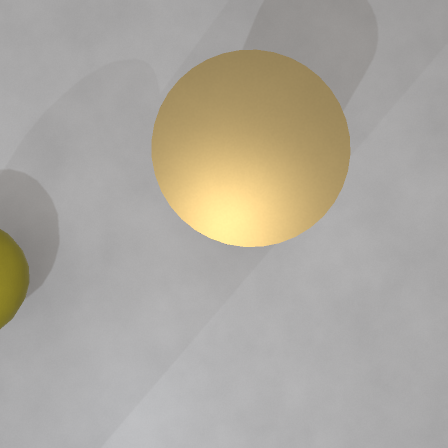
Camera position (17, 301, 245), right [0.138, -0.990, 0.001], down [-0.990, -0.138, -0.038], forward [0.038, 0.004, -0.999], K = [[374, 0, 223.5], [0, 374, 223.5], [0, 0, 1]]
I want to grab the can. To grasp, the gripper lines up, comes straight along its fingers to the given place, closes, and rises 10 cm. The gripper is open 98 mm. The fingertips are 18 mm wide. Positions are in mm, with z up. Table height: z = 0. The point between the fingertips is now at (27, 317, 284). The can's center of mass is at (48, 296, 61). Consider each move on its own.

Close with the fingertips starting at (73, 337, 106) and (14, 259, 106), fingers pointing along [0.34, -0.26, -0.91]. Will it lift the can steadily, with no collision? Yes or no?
Yes

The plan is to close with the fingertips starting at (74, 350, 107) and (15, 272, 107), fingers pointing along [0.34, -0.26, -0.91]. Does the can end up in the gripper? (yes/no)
yes

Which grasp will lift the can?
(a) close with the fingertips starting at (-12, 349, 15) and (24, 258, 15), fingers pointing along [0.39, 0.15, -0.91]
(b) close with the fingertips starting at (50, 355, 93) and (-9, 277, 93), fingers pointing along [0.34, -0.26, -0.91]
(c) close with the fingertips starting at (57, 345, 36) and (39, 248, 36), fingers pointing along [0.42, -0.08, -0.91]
(c)
